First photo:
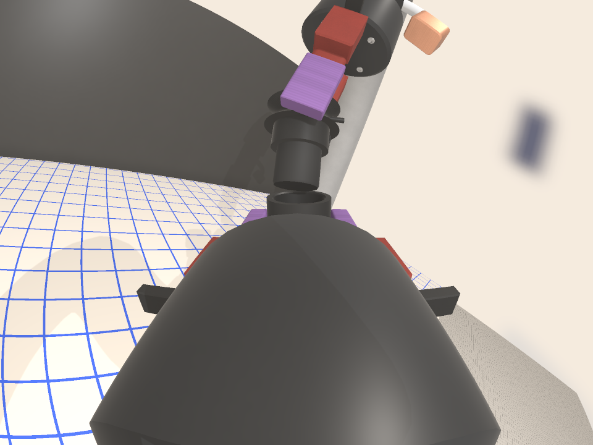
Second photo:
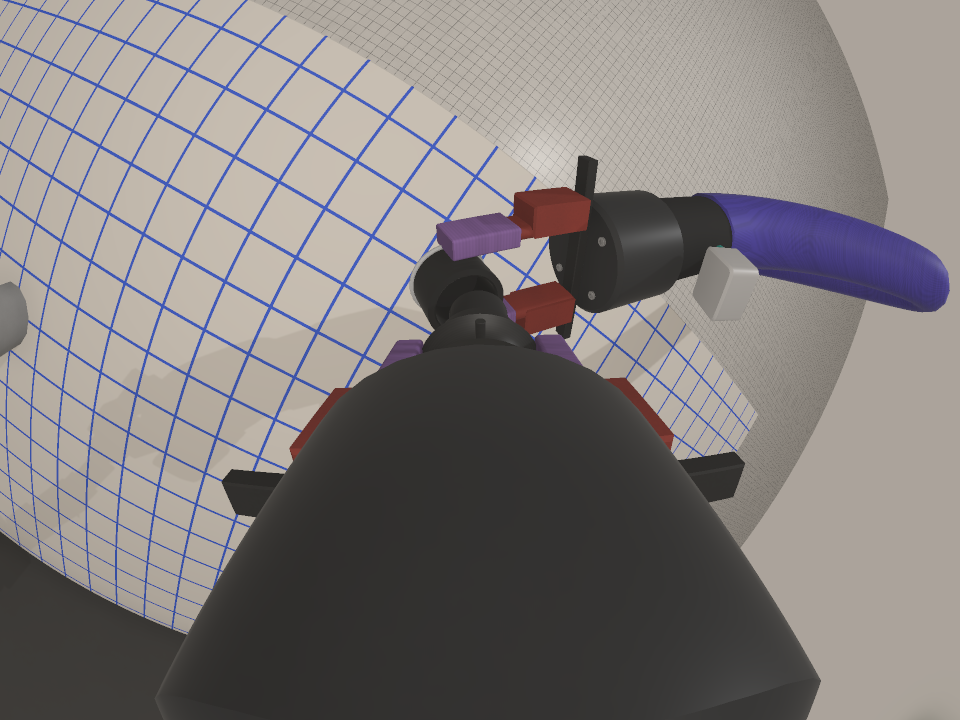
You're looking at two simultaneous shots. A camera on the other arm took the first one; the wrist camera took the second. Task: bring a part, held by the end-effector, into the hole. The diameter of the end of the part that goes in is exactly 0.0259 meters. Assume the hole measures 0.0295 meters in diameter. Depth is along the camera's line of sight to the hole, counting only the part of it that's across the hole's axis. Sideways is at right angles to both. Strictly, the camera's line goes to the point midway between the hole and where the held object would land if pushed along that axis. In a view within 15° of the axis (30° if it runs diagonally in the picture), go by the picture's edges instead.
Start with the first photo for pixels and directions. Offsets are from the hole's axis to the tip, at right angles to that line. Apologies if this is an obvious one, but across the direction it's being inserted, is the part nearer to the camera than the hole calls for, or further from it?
nearer
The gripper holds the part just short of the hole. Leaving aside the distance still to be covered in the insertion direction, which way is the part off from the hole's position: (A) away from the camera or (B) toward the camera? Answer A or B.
B
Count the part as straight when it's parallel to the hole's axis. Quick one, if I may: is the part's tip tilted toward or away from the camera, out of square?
Toward
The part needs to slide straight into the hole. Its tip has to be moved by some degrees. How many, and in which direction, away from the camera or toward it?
22.7 degrees, away from the camera.
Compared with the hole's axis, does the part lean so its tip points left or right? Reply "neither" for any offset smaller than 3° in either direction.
Left
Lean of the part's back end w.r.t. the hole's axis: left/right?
Right
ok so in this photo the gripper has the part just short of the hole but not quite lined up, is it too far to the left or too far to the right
too far to the left
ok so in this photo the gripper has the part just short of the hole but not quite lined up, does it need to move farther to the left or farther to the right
farther to the right
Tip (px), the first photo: x=295, y=186
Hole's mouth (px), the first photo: x=299, y=196
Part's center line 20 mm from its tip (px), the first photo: x=299, y=152
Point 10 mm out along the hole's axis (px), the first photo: x=299, y=179
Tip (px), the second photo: x=478, y=314
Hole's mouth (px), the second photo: x=466, y=305
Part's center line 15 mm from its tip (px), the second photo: x=478, y=333
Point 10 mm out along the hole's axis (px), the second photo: x=475, y=317
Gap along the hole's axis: 0.006 m
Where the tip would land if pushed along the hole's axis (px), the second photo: x=472, y=307
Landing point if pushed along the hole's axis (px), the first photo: x=295, y=197
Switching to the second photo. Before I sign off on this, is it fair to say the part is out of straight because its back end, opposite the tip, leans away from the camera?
No
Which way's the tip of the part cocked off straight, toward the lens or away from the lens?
Away
